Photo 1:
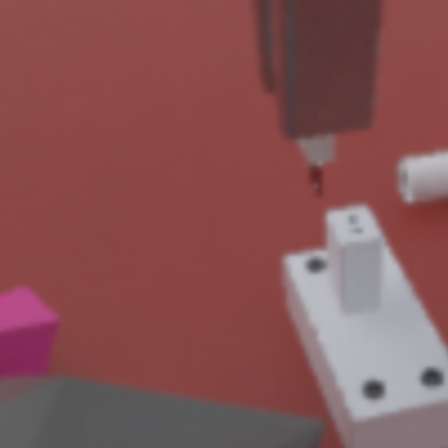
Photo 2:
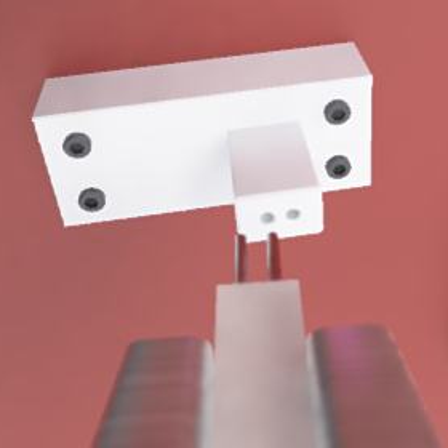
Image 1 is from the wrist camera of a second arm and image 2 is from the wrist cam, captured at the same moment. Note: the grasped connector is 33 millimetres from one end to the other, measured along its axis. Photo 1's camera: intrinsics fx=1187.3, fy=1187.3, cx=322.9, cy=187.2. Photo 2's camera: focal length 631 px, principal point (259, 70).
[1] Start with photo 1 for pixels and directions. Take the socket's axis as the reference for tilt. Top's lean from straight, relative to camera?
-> 5° toward the camera.
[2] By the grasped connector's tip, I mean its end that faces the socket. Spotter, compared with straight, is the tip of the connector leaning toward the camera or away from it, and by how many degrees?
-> Away from the camera, 5°
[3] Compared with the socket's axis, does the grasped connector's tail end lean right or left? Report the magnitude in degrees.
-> Right, 1 deg
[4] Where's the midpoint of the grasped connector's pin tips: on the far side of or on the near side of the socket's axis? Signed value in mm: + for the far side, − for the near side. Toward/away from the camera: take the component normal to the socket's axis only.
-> -5.6
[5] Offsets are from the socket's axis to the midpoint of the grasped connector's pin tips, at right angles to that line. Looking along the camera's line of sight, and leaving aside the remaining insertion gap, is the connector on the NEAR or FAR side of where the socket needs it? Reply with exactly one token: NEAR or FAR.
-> NEAR
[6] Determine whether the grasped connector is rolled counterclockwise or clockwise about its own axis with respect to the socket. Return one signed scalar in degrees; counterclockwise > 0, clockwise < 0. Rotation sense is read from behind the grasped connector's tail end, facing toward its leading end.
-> -1
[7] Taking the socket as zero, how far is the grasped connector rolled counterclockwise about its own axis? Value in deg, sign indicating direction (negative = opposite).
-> -1
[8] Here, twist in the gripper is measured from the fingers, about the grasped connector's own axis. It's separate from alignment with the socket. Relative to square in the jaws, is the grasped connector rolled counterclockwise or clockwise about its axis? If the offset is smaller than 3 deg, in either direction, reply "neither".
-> neither
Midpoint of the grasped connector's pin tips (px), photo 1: (316, 189)
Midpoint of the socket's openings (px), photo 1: (354, 224)
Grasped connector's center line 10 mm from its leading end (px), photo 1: (315, 142)
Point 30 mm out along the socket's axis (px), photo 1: (350, 77)
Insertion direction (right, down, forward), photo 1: [0.03, 0.86, 0.52]
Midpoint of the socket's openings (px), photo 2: (280, 217)
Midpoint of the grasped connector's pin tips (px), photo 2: (256, 236)
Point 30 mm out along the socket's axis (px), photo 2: (326, 439)
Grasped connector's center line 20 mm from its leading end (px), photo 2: (263, 407)
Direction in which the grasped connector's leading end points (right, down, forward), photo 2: [-0.03, -0.49, 0.87]
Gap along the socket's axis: 11.1 mm
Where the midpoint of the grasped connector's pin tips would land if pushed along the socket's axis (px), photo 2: (246, 174)
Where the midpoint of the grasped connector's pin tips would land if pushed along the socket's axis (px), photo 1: (318, 242)
